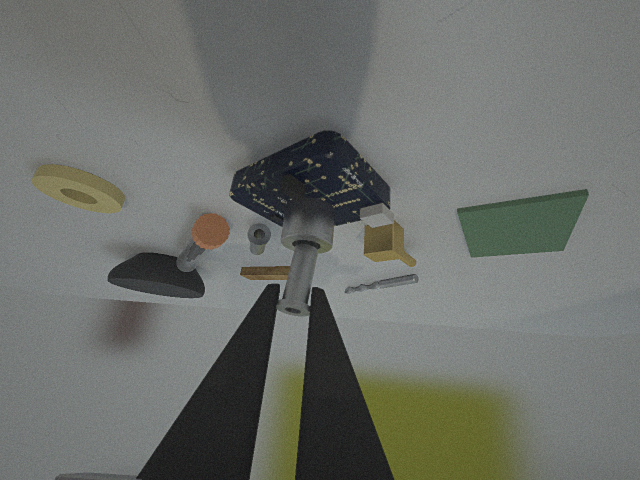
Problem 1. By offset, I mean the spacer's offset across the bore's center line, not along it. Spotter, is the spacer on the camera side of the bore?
No
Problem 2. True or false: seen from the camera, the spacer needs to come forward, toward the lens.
True
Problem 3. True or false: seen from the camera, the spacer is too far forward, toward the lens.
False
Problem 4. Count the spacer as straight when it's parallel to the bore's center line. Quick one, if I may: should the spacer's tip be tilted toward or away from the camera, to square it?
Toward
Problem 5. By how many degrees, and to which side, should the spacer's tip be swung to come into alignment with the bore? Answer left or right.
5 degrees, left
